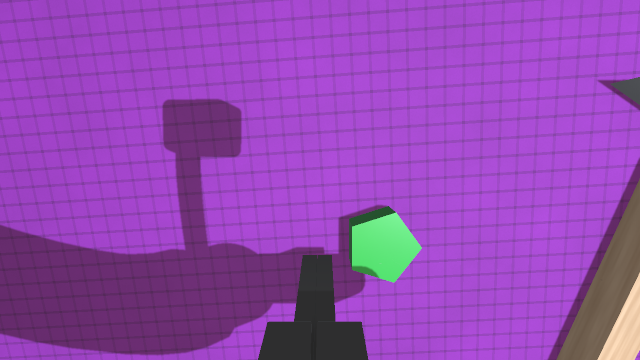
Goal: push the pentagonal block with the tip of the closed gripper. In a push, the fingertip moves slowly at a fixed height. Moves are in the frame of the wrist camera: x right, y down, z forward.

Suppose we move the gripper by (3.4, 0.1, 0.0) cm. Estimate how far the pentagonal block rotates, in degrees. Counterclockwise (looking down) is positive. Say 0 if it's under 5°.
25

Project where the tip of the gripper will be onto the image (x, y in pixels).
(369, 264)

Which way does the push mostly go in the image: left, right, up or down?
right

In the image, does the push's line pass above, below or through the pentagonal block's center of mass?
Below it
